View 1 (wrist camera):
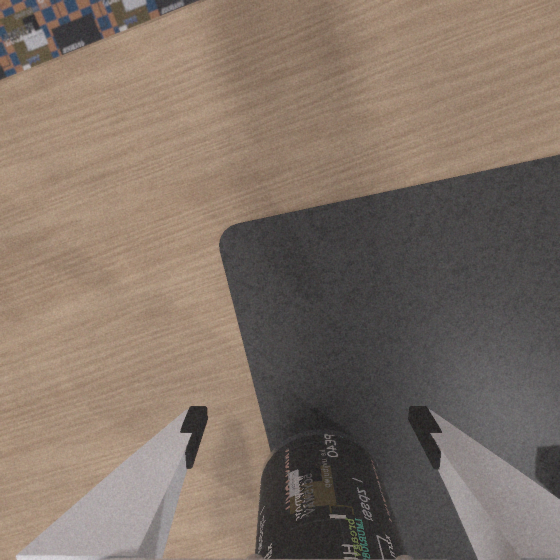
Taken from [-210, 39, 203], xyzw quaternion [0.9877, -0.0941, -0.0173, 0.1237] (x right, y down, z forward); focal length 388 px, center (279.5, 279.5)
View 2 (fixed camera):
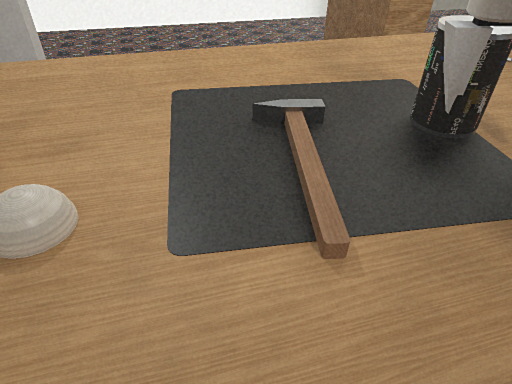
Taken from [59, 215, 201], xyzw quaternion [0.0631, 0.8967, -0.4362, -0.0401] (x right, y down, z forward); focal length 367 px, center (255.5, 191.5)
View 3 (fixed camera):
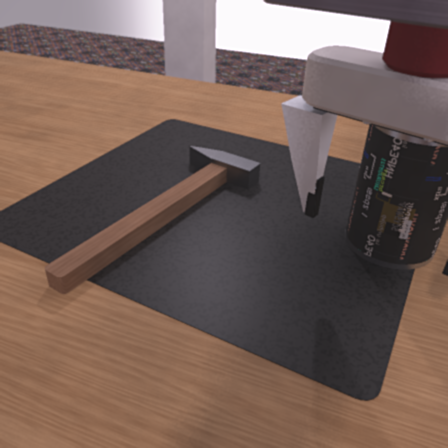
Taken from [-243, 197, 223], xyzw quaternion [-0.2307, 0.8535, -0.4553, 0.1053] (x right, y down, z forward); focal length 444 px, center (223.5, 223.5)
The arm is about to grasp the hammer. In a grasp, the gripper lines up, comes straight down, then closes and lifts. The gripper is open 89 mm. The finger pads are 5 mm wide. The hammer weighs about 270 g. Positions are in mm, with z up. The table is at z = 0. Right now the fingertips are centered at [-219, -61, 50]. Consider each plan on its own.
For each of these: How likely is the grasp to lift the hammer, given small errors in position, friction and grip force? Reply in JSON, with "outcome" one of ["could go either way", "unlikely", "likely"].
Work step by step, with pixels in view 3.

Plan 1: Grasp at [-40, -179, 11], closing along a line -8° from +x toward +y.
Open fingertips: [192, 150] and [259, 175]
Their height above the table: 11 mm
Way in: clear.
The fingers overlap it by 10 mm from their tips.
They meet a corner or a slope.
That's too steep for friction to hold.
Answer: {"outcome": "unlikely"}

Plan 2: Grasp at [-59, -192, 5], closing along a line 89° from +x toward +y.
Open fingertips: [225, 184] and [263, 152]
Their height above the table: 5 mm
Way in: clear.
The fingers overlap it by 16 mm from their tips.
Width at the pads: 22 mm
Once gripped, the pads press on it about 10° from head-on.
Weight: about 270 g
Center of mass: [217, 173], 19 mm horizontally from the middle of where it's gripped
The pads can hold that.
Answer: {"outcome": "likely"}

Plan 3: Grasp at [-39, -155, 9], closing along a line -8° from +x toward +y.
Open fingertips: [180, 159] and [248, 186]
Their height above the table: 9 mm
Way in: clear.
The fingers overlap it by 6 mm from their tips.
Width at the pads: 19 mm
Once gripped, the pads press on it head-on.
Weight: about 270 g
Center of mass: [217, 173], 2 mm horizontally from the middle of where it's gripped
The pads can hold that.
Answer: {"outcome": "likely"}
